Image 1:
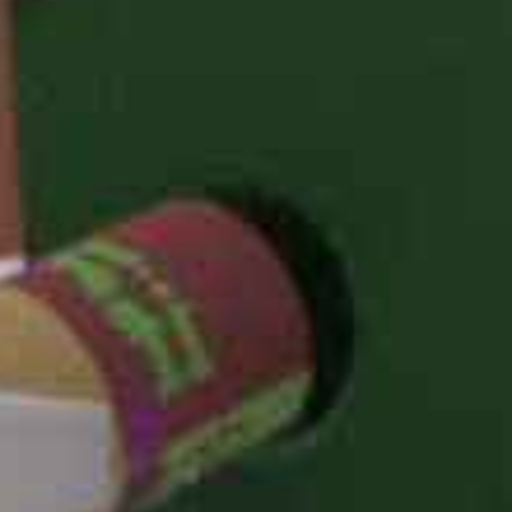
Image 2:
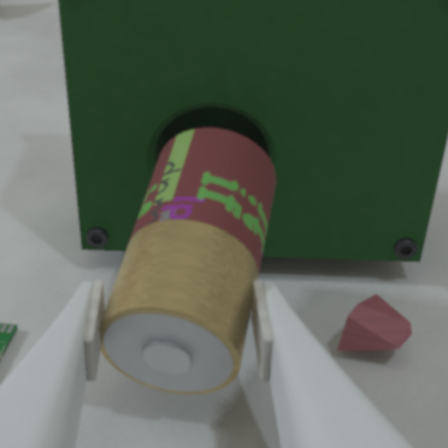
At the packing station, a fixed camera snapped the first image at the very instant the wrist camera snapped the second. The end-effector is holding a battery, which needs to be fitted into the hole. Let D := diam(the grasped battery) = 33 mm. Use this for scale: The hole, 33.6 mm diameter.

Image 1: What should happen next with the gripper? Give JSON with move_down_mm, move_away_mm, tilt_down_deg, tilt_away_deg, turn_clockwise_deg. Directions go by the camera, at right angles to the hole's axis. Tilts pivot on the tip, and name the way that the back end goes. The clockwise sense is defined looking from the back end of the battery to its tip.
{"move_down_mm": 0.9, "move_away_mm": 1.8, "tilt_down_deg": -12, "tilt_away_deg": -10, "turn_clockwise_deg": 0}
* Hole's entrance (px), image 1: (244, 320)
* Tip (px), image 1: (217, 318)
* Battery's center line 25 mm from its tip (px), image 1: (82, 387)
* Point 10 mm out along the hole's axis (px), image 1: (199, 328)
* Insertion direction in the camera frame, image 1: [0.64, 0.08, 0.76]
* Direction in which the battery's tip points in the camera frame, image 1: [0.71, -0.18, 0.68]
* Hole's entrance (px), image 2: (211, 164)
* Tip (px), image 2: (216, 174)
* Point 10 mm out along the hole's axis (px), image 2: (210, 181)
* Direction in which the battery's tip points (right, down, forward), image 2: [0.21, -0.74, 0.64]
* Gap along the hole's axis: 8 mm
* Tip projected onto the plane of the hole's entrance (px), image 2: (217, 160)
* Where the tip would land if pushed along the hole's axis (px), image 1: (253, 311)
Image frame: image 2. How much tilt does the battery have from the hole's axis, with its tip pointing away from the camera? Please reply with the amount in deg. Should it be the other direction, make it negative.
-14
